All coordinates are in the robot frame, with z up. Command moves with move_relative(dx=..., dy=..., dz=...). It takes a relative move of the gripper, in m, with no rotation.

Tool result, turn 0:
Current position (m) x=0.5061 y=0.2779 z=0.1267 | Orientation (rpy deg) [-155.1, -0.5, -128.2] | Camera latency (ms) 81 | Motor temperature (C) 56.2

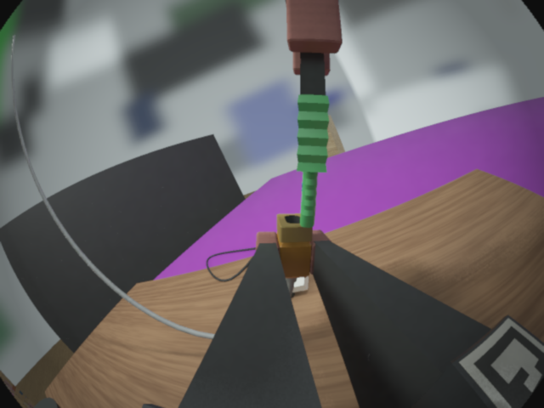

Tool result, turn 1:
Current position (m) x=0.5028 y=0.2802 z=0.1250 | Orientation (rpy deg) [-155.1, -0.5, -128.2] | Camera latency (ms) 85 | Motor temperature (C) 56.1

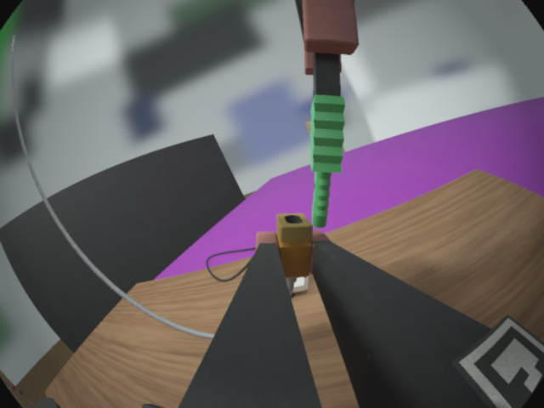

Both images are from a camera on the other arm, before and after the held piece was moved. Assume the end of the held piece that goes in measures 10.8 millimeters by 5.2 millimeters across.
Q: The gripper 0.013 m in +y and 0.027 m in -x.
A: move_relative(dx=-0.0270, dy=0.0130, dz=0.0000)

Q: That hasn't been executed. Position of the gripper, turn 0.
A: x=0.5061 y=0.2779 z=0.1267

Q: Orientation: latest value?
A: [-155.1, -0.5, -128.2]
